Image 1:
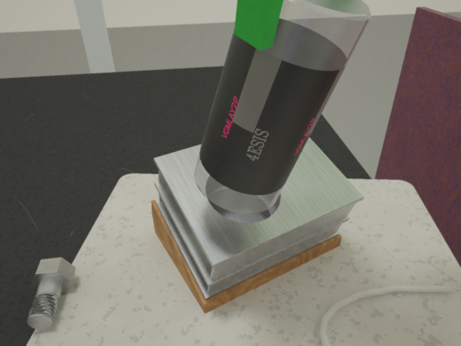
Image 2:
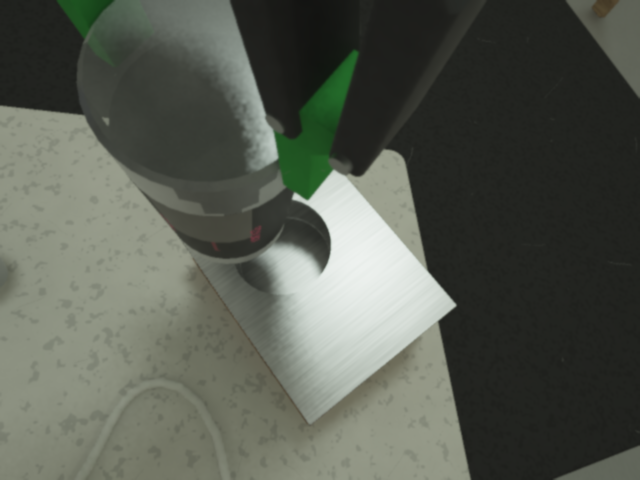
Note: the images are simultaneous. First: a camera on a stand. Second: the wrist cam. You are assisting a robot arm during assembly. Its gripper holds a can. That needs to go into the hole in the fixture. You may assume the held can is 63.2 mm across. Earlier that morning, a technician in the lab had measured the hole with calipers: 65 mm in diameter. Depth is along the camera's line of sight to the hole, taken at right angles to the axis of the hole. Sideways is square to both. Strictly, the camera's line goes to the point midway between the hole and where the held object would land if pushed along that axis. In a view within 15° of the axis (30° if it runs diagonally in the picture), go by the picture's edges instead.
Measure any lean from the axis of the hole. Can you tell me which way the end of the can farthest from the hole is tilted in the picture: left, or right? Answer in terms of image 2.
Right

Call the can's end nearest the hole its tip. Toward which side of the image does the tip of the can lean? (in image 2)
Left

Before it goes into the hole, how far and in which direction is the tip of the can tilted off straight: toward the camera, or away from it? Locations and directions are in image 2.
10° away from the camera

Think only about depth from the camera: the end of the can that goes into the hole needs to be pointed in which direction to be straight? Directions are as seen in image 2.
Toward the camera

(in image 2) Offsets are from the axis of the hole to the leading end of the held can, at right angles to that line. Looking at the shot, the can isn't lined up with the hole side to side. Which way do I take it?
Right

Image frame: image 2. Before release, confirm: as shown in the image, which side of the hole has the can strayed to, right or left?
Left

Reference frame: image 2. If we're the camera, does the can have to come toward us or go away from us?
toward us

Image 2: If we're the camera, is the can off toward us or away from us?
away from us

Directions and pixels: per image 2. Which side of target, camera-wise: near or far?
Far.
